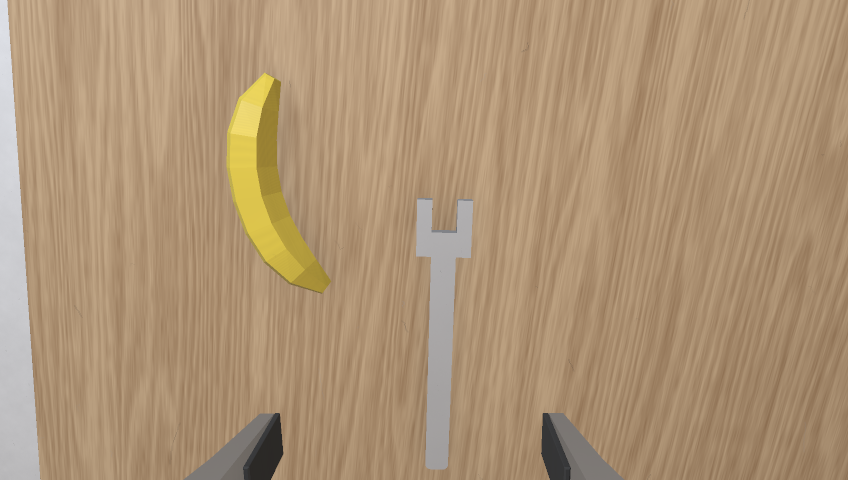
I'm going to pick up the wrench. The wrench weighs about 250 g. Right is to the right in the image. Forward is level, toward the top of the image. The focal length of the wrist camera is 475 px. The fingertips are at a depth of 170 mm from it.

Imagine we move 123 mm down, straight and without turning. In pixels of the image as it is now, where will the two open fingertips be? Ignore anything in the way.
(345, 312) and (497, 311)

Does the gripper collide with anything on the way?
No.

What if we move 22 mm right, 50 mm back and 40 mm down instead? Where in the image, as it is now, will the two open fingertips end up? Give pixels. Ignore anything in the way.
(362, 478) and (565, 479)

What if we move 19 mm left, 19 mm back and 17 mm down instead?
(250, 449) and (480, 449)
